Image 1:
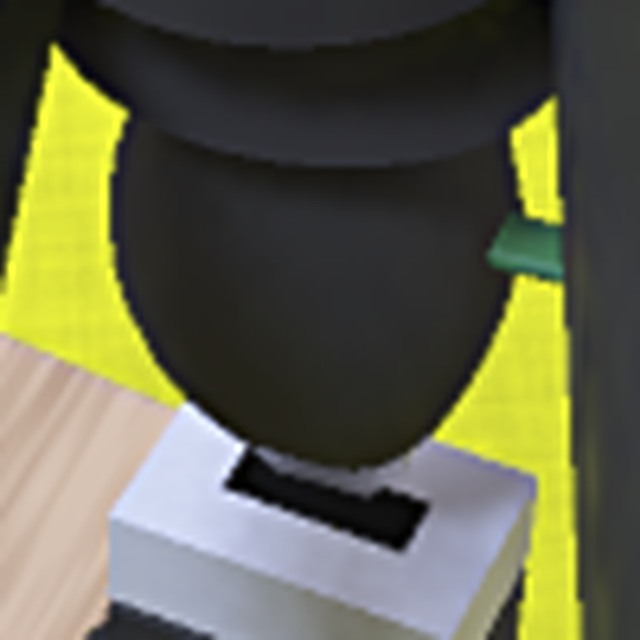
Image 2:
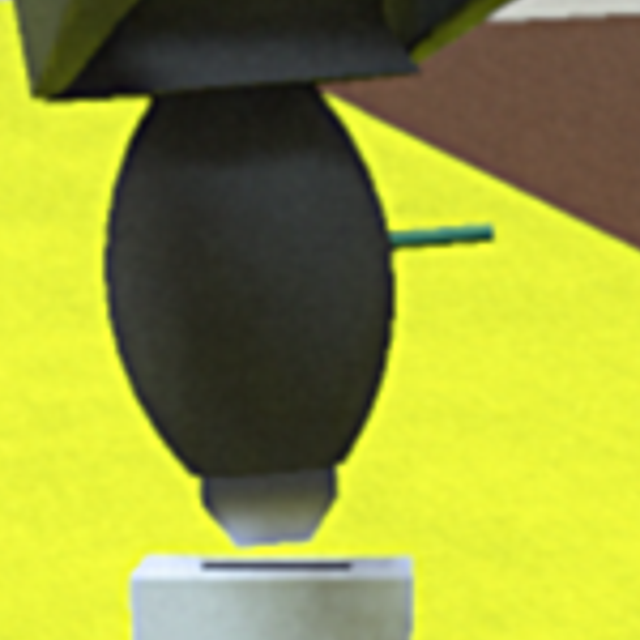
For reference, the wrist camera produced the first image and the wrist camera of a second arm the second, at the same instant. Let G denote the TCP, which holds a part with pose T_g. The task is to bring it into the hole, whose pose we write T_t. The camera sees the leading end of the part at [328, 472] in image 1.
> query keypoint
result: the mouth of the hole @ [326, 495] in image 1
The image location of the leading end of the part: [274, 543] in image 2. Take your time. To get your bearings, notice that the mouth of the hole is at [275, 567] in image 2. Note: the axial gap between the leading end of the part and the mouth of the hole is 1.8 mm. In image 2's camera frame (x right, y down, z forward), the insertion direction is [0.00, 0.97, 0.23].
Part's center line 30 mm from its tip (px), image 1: [309, 73]
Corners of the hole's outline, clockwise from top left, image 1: [253, 442], [428, 504], [401, 550], [225, 486]
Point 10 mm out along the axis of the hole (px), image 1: [336, 371]
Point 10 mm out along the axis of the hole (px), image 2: [274, 434]
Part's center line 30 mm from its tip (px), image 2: [237, 136]
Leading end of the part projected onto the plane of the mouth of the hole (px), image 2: [275, 566]
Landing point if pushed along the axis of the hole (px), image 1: [326, 493]
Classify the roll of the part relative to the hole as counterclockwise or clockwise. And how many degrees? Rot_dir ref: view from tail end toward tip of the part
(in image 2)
Counterclockwise, 1°
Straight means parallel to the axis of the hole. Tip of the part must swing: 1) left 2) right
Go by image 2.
1
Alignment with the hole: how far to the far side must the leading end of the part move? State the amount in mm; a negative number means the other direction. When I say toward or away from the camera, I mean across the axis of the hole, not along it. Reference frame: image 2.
0
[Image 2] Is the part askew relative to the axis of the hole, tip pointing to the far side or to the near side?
Far side
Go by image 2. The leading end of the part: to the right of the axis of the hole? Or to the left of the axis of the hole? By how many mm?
0 mm
